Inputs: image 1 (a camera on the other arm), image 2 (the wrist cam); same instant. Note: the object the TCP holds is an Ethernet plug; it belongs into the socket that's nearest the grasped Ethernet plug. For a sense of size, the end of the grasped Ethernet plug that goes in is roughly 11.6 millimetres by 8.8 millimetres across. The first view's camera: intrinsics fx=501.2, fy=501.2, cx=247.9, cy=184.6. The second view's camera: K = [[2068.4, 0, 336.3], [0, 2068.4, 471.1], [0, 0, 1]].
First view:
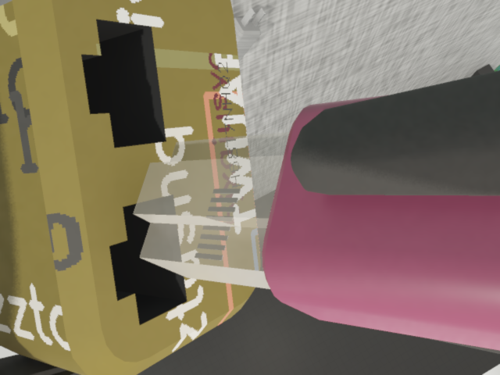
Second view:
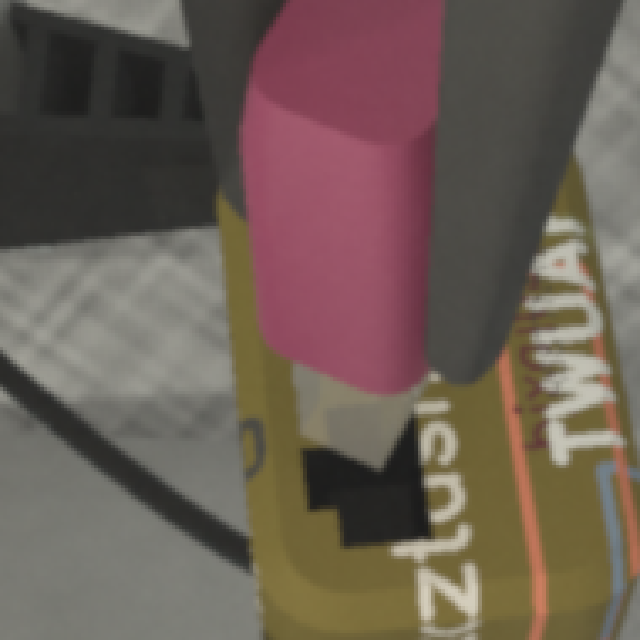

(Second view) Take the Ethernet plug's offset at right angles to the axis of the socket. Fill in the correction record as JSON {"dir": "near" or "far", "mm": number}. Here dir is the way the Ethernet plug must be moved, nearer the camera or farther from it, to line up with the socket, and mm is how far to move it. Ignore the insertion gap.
{"dir": "near", "mm": 4.9}
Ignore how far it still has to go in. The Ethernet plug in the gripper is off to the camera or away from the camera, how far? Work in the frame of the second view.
Away from the camera, 4.9 mm.
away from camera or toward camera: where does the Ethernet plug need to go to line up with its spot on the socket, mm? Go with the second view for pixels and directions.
toward camera, 4.9 mm
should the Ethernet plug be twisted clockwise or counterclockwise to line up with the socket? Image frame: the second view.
counterclockwise
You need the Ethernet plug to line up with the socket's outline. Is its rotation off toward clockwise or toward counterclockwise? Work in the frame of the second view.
It's off toward clockwise.
